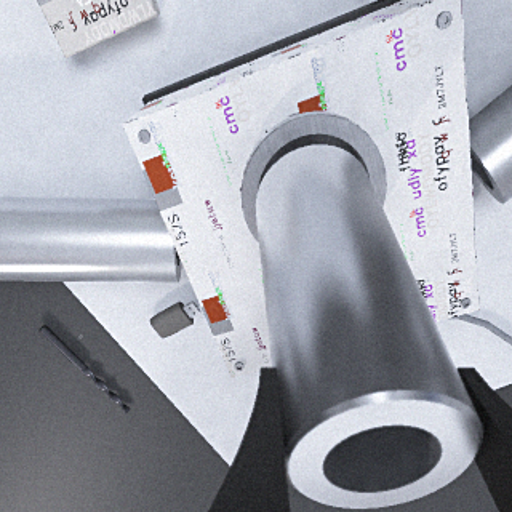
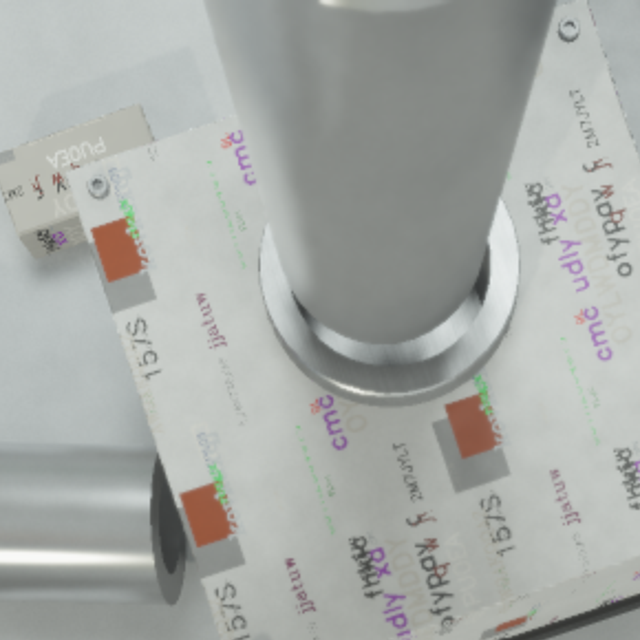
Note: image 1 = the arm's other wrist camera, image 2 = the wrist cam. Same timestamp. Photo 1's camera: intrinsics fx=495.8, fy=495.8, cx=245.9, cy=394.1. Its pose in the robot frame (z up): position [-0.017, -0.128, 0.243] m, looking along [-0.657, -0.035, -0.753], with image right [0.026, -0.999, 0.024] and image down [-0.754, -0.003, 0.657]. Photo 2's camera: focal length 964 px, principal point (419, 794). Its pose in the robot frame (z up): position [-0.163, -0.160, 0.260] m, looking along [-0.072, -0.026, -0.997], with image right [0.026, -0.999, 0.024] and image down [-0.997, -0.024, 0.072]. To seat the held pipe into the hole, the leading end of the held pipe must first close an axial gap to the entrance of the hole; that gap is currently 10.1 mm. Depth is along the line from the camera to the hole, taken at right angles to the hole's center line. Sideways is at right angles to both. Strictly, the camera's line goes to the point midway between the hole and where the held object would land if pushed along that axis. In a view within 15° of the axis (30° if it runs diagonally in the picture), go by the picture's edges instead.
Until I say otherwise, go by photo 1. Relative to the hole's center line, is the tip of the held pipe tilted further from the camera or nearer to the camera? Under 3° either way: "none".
nearer
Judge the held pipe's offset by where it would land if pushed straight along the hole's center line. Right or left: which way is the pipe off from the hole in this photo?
It's off to the left.
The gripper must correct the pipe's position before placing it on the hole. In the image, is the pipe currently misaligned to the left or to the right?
To the left
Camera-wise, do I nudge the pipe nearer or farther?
farther
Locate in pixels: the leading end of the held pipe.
(313, 204)
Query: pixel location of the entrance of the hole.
(313, 196)
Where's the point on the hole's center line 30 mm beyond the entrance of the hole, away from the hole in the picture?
(324, 225)
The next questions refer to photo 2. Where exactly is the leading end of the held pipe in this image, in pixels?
(380, 232)
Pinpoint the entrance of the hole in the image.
(389, 264)
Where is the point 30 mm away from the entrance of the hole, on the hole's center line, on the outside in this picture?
(383, 159)
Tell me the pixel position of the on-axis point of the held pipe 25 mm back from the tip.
(380, 169)
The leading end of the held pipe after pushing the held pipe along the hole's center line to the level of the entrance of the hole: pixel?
(382, 263)
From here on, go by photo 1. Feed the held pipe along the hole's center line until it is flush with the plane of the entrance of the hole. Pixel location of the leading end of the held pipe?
(309, 196)
